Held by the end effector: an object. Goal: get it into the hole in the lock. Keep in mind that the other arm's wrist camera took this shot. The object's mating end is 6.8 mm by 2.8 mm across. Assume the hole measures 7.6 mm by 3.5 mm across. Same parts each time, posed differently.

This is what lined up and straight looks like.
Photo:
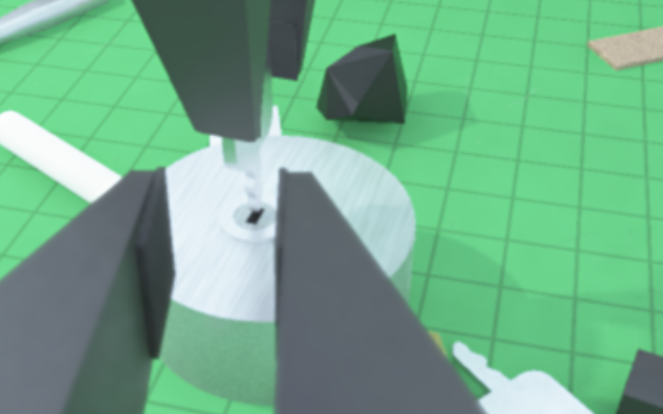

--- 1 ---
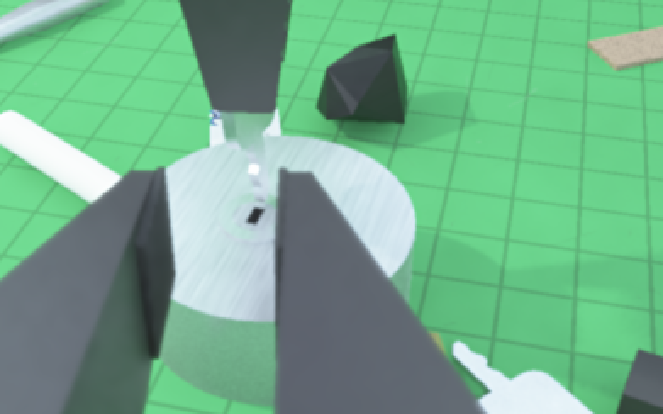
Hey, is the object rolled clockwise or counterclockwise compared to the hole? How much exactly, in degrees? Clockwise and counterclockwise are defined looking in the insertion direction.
2° clockwise

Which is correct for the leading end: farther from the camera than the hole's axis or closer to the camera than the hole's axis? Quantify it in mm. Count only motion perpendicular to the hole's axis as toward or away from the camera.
4.4 mm farther

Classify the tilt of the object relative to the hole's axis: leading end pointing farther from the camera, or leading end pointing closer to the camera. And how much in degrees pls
11° closer

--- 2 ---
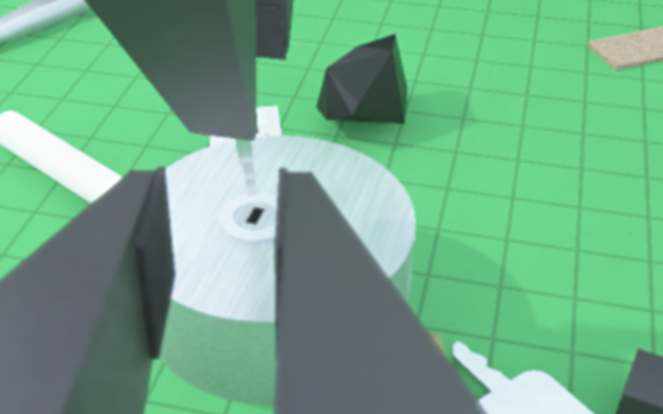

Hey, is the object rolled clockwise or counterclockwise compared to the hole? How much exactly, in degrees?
25° counterclockwise

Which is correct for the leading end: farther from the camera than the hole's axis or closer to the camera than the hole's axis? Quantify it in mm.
1.8 mm closer

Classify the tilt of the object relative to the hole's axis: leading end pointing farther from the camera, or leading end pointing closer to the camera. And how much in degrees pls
6° farther

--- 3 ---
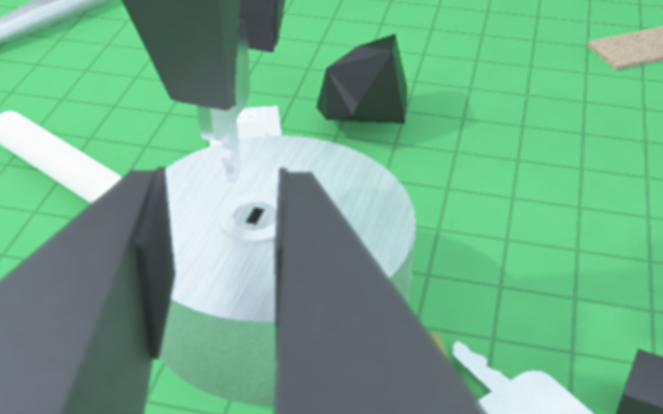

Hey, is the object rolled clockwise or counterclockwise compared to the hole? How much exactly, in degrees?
0°

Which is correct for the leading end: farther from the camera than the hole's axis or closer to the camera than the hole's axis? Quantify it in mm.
8.9 mm farther

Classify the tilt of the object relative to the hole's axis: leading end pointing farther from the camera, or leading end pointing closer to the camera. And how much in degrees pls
0°

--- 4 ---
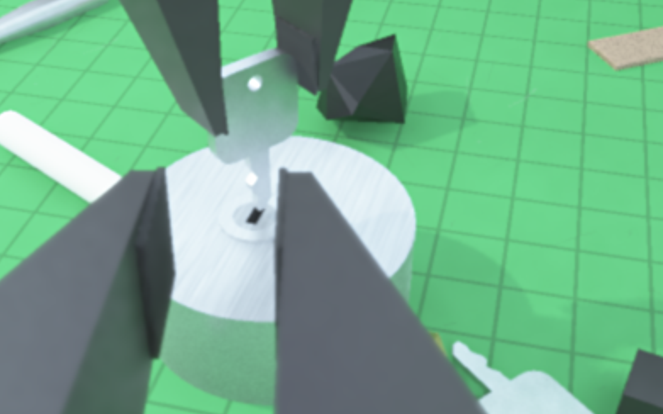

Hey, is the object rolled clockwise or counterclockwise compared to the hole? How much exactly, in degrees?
34° clockwise

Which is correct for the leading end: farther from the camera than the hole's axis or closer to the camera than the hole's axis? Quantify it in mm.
0.3 mm farther

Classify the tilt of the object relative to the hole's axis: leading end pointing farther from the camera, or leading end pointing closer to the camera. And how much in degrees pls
0°

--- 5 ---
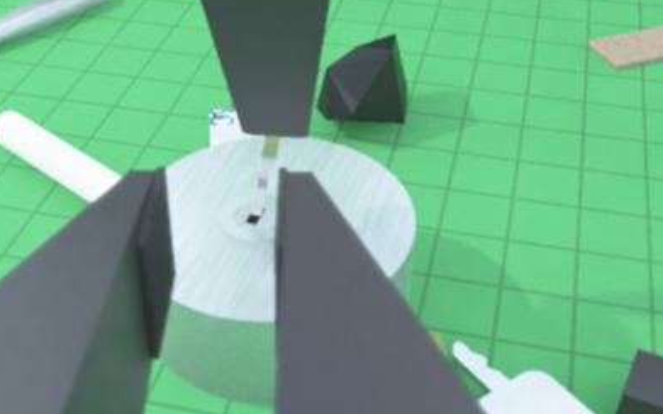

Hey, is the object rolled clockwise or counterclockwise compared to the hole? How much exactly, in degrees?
16° counterclockwise

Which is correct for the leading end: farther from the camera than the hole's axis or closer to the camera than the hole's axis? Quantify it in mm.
4.3 mm closer

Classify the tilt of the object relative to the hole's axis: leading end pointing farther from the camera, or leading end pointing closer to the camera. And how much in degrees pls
7° closer

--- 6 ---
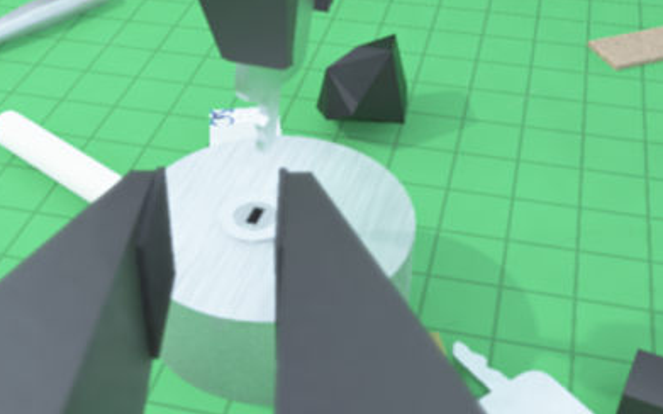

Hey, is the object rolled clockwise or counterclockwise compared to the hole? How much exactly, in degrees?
14° clockwise

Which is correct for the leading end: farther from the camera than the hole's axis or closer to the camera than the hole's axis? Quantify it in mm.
1.5 mm closer

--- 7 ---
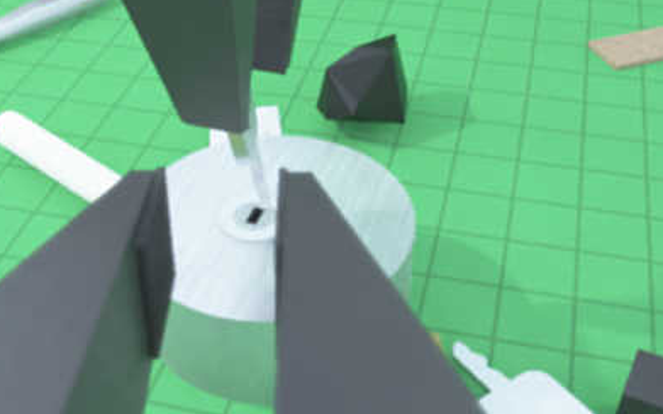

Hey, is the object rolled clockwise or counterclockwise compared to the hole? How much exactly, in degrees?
19° counterclockwise

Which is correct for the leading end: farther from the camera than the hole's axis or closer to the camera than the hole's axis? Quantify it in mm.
3.5 mm closer

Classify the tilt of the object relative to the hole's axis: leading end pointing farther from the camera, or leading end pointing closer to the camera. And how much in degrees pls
4° closer
